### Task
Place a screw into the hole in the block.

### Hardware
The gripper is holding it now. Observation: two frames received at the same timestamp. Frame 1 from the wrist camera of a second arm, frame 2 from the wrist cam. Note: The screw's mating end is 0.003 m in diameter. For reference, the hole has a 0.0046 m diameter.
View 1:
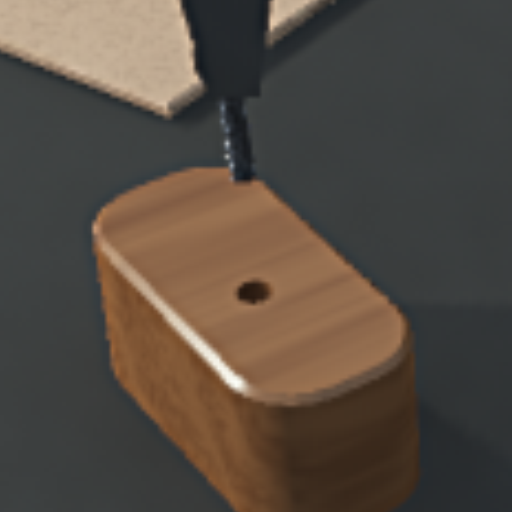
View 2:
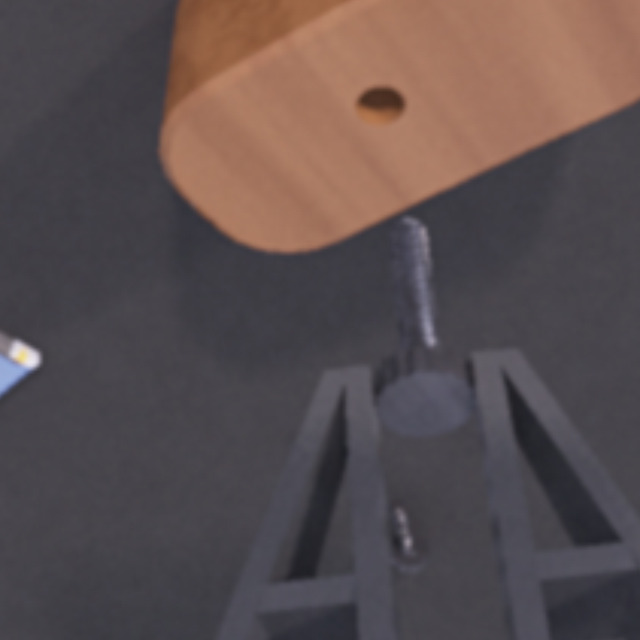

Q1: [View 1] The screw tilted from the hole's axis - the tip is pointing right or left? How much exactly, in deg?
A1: Right, 3 deg

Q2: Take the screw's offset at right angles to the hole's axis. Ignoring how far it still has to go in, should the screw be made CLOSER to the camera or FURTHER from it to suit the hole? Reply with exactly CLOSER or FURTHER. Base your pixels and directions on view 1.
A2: CLOSER
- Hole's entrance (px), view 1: x=254, y=292
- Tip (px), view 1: x=244, y=177
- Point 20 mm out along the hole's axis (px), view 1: x=240, y=159
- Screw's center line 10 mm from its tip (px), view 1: x=233, y=108
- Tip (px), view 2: x=406, y=232
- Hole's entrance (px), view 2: x=380, y=105
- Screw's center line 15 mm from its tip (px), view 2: x=422, y=371
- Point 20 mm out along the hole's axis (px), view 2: x=397, y=260
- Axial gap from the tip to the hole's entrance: 16.7 mm
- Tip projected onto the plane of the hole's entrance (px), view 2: x=391, y=106
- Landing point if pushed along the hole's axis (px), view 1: x=255, y=286
